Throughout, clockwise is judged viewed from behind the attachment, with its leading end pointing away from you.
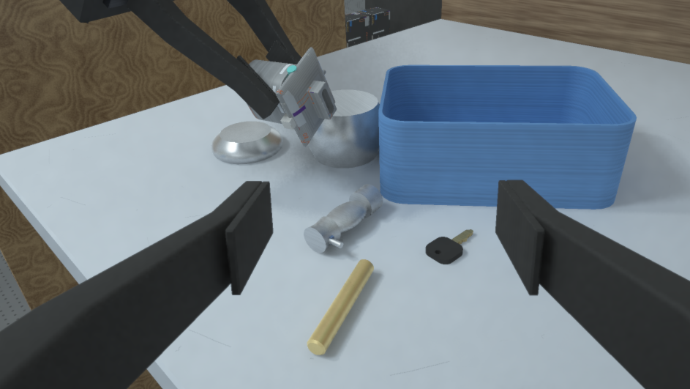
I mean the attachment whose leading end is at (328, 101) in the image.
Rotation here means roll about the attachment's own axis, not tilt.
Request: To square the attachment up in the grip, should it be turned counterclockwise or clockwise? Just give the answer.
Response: counterclockwise
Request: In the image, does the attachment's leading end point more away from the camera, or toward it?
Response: toward
